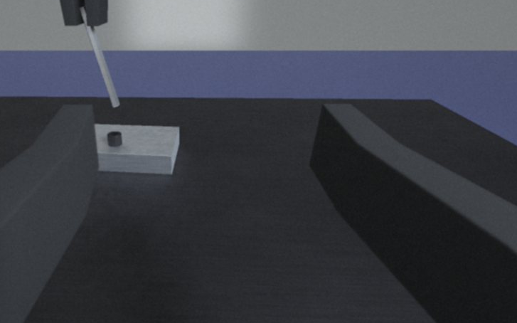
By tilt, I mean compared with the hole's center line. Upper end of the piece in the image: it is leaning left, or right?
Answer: left
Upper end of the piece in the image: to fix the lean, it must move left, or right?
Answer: right
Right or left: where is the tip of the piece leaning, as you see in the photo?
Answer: right
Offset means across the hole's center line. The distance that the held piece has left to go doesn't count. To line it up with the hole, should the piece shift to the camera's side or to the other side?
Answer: the camera's side
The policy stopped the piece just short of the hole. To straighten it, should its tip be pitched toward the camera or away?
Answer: Its tip should be pitched away from the camera.
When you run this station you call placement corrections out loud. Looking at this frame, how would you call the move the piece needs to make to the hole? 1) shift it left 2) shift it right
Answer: 1
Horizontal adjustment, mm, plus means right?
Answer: -3 mm
